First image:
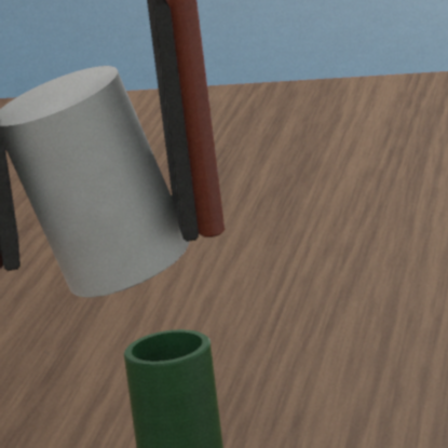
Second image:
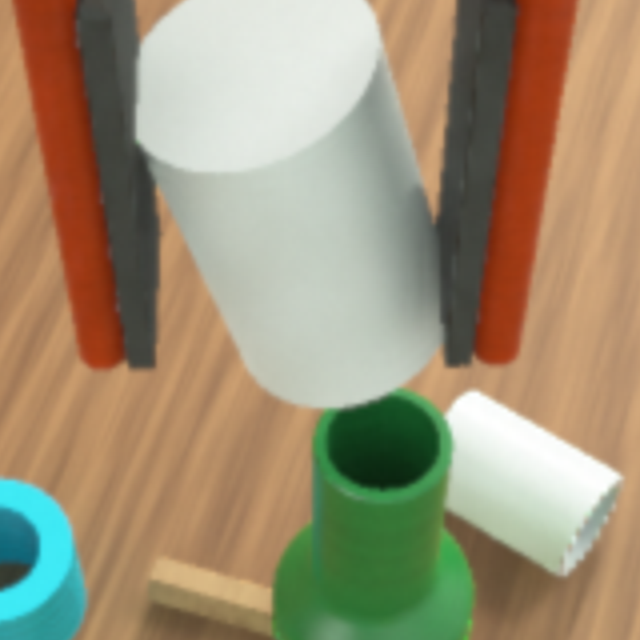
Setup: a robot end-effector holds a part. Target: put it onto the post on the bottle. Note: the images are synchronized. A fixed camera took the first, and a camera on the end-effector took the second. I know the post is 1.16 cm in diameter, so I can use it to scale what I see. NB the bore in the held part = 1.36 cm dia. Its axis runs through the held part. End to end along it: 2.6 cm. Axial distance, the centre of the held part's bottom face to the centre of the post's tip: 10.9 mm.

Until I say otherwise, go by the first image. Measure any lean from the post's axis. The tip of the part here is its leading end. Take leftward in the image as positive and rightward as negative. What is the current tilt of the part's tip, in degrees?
-15°
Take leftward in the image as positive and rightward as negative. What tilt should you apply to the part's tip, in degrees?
15°
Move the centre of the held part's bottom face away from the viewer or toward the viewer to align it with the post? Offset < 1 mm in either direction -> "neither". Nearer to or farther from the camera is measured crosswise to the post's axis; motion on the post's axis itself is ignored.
toward
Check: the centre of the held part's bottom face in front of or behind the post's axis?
behind
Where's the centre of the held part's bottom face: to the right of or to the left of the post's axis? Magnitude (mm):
left, 3.3 mm
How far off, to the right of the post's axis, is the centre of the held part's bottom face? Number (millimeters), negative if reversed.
-3.3
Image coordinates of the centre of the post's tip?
(167, 346)
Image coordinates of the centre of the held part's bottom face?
(130, 264)
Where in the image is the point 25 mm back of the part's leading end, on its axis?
(58, 100)
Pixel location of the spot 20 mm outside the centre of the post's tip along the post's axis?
(148, 207)
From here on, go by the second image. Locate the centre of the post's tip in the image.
(382, 441)
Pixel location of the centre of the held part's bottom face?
(345, 317)
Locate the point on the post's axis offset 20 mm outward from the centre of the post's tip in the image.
(393, 281)
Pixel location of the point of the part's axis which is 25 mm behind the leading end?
(252, 76)
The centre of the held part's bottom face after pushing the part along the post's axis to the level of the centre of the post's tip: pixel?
(343, 401)
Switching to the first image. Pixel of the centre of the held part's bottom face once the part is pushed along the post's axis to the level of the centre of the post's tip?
(140, 339)
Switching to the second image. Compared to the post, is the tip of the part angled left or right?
Right.
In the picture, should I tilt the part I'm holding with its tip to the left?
Yes
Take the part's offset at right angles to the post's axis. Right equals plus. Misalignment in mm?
-3.4 mm
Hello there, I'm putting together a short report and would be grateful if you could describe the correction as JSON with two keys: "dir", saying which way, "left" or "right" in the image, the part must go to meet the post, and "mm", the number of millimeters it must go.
{"dir": "right", "mm": 3.4}
